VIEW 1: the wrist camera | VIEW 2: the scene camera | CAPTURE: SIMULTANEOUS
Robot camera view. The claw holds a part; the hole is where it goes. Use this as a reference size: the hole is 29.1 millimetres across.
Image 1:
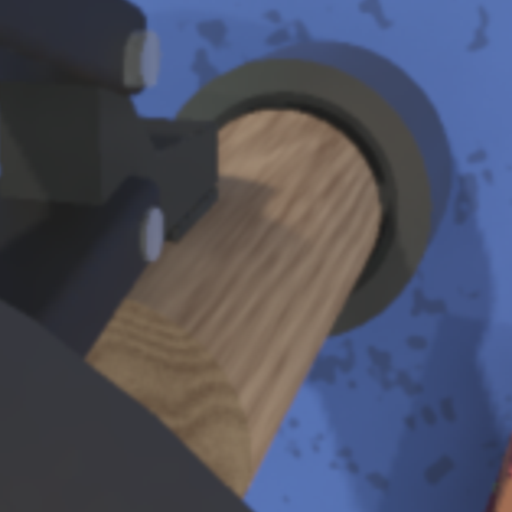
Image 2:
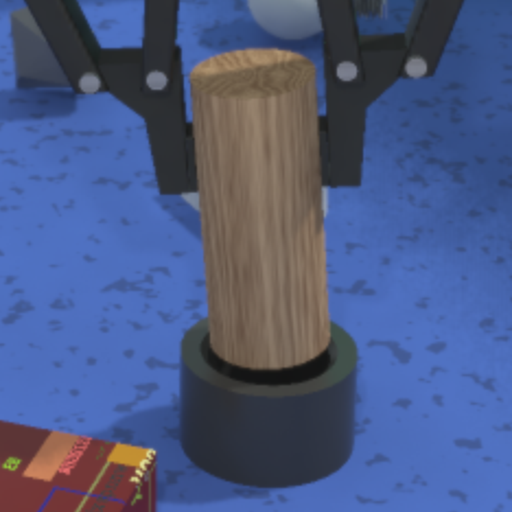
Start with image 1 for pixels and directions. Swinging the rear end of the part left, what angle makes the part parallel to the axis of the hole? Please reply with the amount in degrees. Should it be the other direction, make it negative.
0

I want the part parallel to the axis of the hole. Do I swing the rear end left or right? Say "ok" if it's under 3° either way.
ok

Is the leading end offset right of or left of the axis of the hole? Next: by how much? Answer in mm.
0.0 mm

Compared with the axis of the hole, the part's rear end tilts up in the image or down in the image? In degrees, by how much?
down, 5°

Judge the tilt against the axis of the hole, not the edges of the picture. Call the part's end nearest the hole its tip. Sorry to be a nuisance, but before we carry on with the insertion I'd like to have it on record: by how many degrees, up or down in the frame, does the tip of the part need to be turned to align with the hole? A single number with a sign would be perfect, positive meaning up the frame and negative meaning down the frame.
-5°
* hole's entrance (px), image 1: (288, 203)
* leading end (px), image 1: (282, 207)
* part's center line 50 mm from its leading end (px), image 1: (169, 352)
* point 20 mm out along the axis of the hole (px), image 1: (251, 238)
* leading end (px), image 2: (269, 338)
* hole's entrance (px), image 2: (268, 349)
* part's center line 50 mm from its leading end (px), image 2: (257, 147)
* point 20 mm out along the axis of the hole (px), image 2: (270, 275)
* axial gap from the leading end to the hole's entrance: 3.1 mm
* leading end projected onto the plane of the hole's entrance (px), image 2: (269, 349)
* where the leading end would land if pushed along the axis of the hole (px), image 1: (288, 202)
